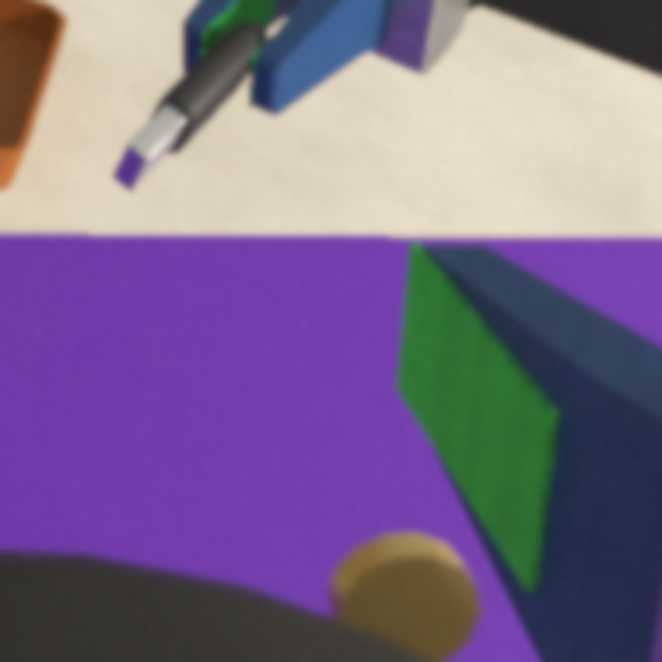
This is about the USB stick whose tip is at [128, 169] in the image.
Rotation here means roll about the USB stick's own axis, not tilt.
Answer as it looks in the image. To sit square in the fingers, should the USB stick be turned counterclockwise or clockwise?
counterclockwise
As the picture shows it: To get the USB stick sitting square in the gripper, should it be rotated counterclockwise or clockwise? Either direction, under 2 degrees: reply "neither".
counterclockwise
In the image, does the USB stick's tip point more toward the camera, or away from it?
toward
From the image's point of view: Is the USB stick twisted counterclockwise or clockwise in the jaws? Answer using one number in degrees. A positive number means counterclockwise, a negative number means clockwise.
-19
